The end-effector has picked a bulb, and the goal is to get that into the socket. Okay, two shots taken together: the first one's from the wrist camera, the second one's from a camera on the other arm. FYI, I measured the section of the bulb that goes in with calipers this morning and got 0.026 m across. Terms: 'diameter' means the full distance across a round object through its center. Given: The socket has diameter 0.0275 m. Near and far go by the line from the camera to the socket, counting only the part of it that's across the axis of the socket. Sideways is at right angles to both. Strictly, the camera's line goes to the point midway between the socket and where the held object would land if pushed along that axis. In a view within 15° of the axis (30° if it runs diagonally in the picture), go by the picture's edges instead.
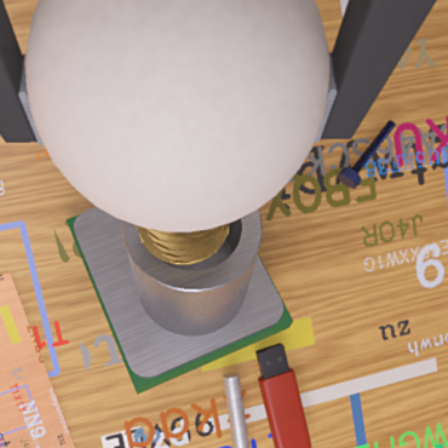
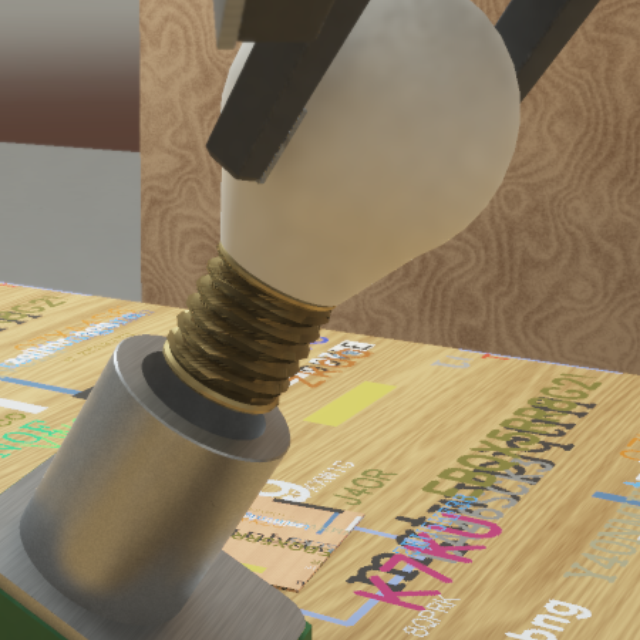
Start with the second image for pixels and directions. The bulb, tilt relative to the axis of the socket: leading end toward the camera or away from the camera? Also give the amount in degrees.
toward, 1°
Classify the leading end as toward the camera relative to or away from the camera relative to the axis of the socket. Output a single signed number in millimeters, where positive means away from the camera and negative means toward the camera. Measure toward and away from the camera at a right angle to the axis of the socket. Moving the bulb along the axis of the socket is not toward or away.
3
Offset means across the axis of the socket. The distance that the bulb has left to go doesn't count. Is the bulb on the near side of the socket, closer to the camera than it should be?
No
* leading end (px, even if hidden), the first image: (183, 223)
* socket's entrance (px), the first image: (193, 225)
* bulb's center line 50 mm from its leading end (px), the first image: (179, 110)
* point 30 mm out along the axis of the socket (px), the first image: (194, 166)
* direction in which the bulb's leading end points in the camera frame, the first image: [-0.01, 0.32, 0.95]
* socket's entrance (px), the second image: (204, 394)
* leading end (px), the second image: (218, 377)
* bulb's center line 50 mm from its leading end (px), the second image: (346, 154)
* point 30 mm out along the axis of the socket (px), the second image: (281, 269)
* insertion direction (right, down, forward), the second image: [-0.43, 0.76, 0.48]
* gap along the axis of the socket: 3 mm
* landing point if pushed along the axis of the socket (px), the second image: (210, 390)
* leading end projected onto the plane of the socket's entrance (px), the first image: (183, 229)
